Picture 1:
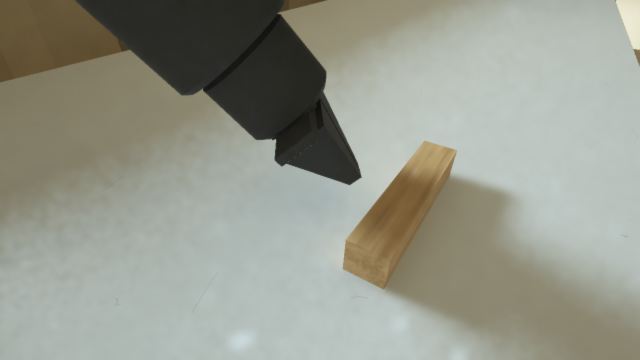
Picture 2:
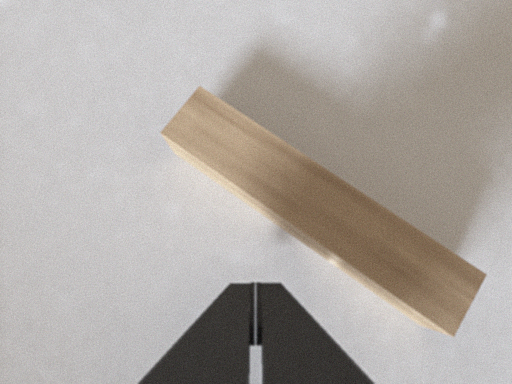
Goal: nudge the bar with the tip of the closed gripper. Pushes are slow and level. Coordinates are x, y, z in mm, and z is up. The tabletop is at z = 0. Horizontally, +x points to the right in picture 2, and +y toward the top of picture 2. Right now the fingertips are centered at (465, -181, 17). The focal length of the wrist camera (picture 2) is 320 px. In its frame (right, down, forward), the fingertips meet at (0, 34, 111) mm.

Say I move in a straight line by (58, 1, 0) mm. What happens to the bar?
It slides, and turns counterclockwise by about 10° (seen from above).

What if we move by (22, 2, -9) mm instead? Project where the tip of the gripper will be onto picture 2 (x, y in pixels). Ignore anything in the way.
(313, 283)
